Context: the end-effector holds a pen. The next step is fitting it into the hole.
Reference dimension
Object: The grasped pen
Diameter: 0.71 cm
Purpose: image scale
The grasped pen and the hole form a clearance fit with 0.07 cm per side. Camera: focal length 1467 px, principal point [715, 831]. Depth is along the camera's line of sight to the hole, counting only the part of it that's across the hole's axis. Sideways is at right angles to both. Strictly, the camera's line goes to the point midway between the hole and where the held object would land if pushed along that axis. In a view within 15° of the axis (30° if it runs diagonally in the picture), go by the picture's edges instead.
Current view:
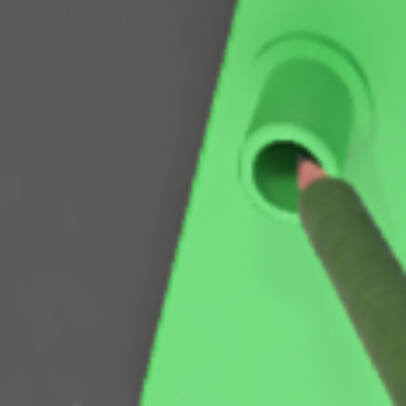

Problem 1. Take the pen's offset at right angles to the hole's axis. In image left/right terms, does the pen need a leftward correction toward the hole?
Yes

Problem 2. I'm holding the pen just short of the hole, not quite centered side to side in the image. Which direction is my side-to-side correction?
Leftward.

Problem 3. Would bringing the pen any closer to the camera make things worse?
Yes

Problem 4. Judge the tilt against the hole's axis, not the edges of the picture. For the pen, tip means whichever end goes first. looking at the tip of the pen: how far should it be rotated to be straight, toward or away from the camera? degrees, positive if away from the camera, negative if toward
-8°

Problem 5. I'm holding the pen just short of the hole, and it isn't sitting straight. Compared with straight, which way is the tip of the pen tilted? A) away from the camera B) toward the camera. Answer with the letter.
A

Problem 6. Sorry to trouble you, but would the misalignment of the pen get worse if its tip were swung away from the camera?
Yes

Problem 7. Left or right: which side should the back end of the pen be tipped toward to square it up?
Left
